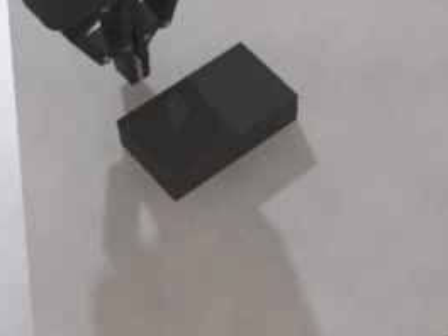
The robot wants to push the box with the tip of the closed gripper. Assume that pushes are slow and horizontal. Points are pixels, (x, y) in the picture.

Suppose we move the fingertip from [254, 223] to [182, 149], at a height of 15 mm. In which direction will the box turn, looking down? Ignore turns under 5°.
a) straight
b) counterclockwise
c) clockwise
c
